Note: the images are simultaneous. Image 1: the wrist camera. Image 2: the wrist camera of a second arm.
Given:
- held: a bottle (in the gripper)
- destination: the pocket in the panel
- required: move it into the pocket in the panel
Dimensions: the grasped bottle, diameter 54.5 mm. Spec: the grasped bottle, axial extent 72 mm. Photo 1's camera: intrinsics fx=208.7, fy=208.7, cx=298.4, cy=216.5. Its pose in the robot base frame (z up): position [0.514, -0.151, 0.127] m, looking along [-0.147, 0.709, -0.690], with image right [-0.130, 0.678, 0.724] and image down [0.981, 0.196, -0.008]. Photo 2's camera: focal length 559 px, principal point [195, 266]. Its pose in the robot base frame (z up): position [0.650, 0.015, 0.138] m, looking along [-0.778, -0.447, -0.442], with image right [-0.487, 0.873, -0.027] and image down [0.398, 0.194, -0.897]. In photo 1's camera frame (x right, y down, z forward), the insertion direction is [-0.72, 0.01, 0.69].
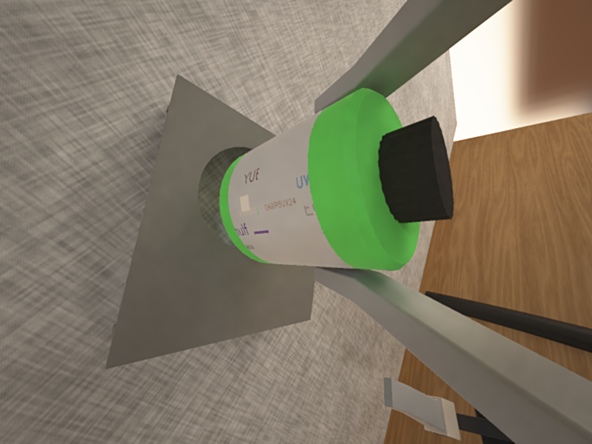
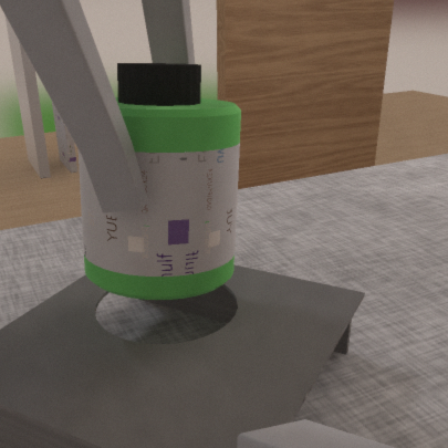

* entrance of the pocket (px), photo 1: [250, 198]
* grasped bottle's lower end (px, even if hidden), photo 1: [269, 207]
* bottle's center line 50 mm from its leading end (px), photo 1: [364, 186]
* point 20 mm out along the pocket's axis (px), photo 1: [273, 195]
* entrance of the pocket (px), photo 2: [166, 303]
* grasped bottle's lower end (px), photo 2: [159, 271]
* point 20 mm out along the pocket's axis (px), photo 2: [164, 257]
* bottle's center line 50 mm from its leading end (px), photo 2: [159, 134]
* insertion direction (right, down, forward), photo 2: [0.03, 0.90, 0.44]
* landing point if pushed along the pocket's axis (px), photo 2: [162, 311]
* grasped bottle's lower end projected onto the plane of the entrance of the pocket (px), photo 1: [250, 208]
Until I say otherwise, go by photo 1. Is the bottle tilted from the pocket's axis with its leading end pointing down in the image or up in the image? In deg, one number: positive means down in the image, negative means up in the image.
+6
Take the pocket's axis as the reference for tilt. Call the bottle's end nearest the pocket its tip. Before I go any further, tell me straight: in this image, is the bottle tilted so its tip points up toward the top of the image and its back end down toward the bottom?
No
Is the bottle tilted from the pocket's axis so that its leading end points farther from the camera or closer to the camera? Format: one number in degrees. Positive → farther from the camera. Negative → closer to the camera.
-2
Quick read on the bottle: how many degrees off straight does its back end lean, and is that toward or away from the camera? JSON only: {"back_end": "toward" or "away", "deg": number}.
{"back_end": "away", "deg": 2}
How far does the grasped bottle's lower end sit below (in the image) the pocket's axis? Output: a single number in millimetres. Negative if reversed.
+6
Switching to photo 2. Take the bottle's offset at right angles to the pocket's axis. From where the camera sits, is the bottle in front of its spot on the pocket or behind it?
in front
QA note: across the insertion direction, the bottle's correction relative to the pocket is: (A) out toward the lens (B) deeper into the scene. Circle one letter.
B
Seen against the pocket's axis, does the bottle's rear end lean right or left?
right
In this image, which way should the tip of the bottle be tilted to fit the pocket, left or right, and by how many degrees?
Right, 3 degrees
